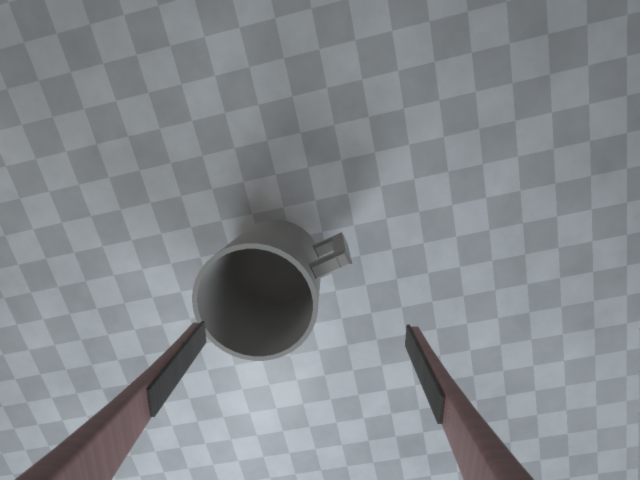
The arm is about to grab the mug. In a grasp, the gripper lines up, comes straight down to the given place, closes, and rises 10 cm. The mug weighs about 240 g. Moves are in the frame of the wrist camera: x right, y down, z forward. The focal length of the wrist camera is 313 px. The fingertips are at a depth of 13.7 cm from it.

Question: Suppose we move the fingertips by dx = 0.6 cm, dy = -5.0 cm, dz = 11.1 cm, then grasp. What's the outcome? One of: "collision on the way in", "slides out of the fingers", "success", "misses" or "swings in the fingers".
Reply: collision on the way in
